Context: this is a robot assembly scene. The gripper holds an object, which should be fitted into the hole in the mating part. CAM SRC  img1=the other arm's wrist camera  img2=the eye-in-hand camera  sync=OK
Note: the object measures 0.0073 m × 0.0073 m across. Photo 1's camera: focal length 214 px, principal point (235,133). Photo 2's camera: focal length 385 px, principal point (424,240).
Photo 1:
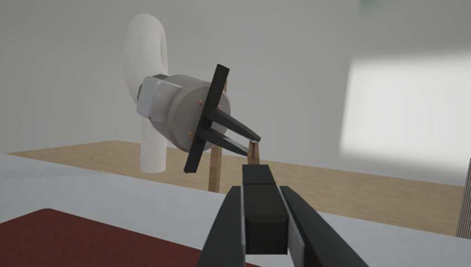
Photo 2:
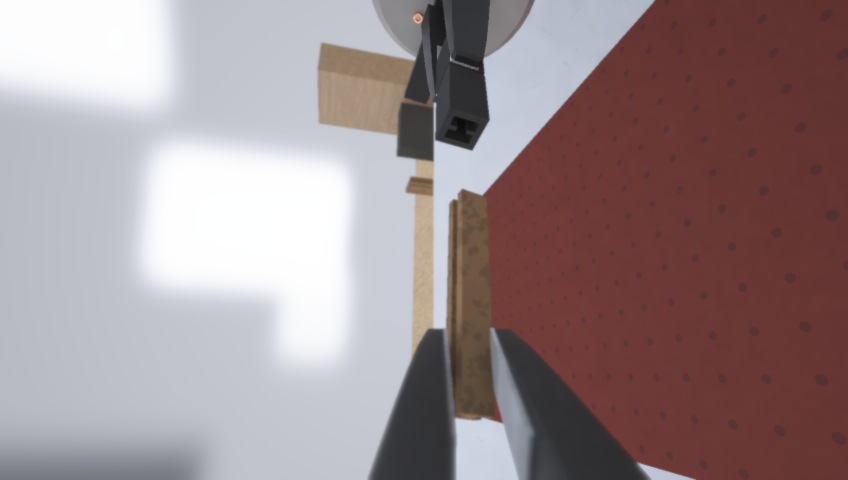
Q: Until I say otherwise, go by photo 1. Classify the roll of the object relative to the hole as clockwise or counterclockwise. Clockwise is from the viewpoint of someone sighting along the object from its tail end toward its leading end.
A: clockwise
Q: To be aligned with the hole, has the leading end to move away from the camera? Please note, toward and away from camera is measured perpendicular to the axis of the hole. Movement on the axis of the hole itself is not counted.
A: no
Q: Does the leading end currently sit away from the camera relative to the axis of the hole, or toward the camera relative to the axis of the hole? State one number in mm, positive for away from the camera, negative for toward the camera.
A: 1.5
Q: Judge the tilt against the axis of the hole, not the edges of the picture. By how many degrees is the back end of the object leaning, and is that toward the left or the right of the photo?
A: 4.2°, toward the right.
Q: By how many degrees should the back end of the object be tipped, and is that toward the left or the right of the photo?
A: 4.2°, toward the left.
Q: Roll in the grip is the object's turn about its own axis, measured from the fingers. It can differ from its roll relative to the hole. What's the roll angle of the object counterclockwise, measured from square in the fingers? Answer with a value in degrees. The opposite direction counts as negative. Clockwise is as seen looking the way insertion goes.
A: -25.7
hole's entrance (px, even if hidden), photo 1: (255,176)
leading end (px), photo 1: (253,162)
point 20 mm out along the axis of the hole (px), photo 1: (252,164)
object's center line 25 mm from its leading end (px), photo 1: (253,152)
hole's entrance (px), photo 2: (461,130)
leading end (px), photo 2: (467,200)
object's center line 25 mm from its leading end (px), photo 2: (468,285)
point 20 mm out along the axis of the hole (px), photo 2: (463,177)
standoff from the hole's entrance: 27.1 mm
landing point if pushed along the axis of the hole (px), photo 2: (464,134)
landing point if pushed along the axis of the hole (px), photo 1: (257,179)
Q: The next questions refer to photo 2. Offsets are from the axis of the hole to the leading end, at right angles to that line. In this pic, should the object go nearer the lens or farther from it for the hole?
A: Nearer
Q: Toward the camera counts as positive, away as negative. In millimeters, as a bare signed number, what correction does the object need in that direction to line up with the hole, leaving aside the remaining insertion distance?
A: 1.5
